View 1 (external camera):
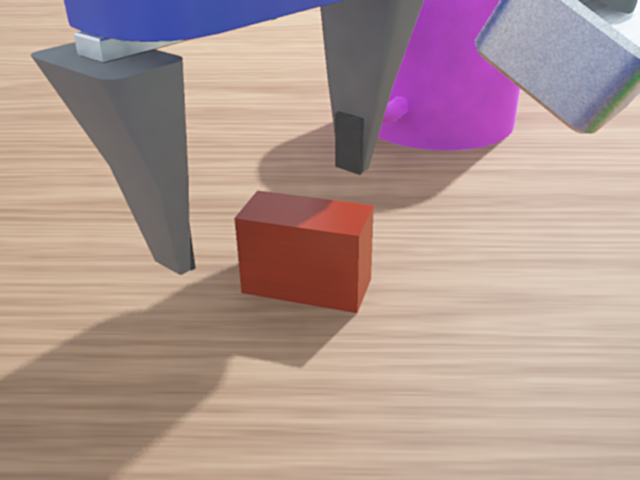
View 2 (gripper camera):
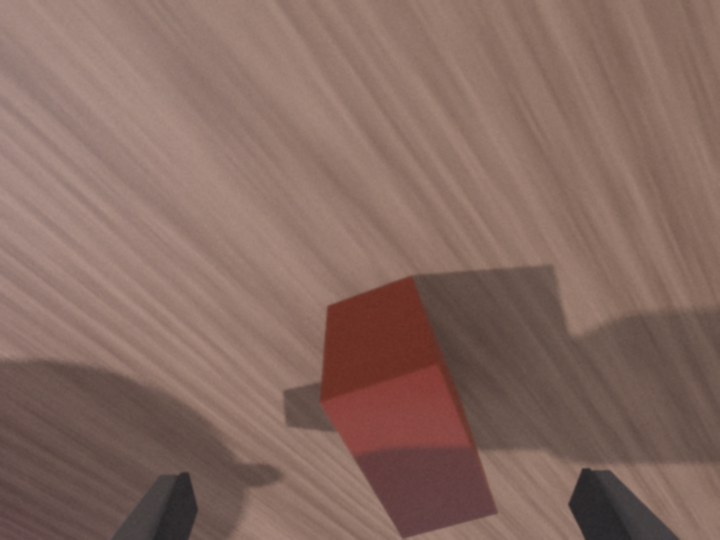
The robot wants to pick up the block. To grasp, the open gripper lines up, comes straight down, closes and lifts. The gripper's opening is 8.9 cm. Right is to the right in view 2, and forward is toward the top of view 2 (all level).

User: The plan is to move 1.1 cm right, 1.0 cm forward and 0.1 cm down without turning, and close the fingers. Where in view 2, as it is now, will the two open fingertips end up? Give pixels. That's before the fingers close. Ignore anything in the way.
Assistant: (238, 456) and (630, 452)

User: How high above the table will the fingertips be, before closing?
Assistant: 2.3 cm

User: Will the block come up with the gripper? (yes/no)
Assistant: yes
